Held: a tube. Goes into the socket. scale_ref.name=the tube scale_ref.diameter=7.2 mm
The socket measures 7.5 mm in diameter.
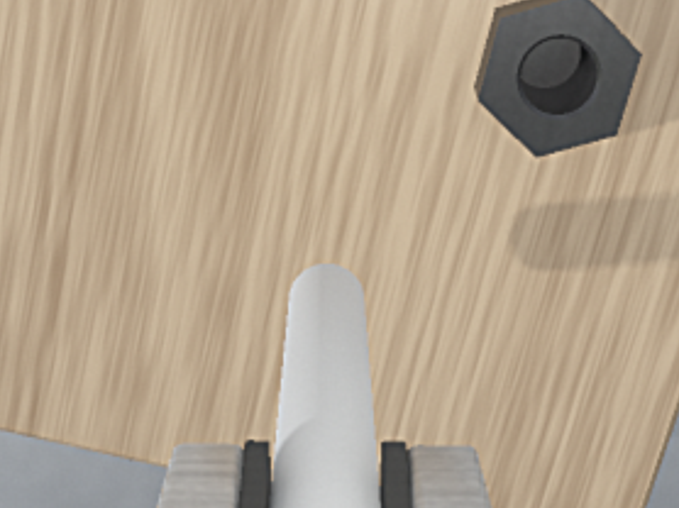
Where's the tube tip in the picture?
(326, 299)
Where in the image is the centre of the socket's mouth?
(559, 77)
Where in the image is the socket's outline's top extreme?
(560, 39)
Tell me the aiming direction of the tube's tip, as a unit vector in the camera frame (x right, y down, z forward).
[-0.03, -0.31, 0.95]
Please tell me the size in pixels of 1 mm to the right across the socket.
10.3
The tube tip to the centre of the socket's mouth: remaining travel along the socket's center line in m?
Unclear from nearly end-on: roughly 0.0060 to 0.0220 m. A look from the side would help.
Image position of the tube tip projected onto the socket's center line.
(571, 98)
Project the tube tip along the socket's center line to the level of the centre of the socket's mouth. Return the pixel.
(330, 267)
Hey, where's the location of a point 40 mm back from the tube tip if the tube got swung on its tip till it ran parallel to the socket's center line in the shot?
(303, 479)
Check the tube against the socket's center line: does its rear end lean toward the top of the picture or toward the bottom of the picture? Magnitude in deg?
Up, 3°
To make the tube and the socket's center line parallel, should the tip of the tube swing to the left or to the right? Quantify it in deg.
Right, 2°
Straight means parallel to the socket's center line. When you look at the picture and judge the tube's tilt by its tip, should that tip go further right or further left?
The tip should go further right.
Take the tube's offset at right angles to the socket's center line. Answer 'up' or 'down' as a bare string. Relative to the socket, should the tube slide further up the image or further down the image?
up
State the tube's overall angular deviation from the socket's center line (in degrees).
4°
